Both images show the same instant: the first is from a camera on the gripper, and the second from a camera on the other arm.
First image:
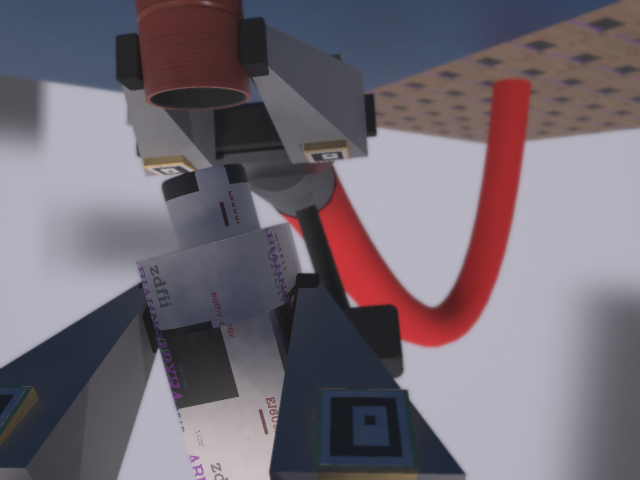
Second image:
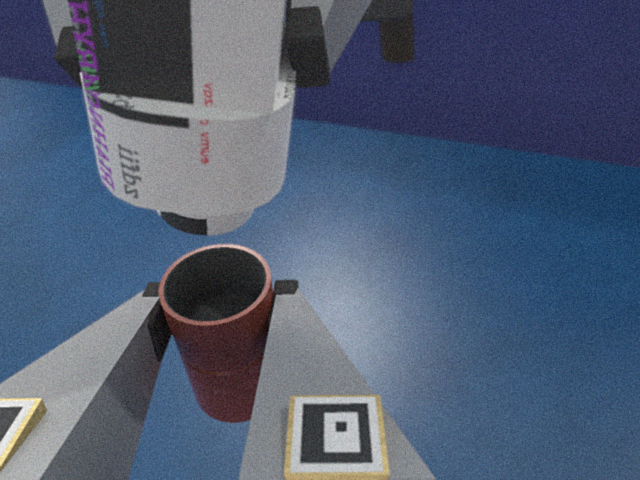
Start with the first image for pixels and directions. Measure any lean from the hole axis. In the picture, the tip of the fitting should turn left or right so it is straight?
right

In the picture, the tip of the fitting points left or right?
left

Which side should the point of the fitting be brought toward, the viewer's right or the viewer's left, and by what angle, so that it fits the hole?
The viewer's right, 9°

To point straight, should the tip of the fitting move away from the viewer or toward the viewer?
toward

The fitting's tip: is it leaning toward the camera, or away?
away

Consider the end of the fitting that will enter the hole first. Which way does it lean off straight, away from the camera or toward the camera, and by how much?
Away from the camera, 3°

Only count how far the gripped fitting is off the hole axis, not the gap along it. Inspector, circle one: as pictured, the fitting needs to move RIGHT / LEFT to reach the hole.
Right

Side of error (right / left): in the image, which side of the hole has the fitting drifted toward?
Left

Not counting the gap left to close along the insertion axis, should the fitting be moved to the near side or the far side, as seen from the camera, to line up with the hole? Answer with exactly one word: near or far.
far

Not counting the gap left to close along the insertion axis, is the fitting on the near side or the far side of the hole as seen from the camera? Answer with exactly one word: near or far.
near
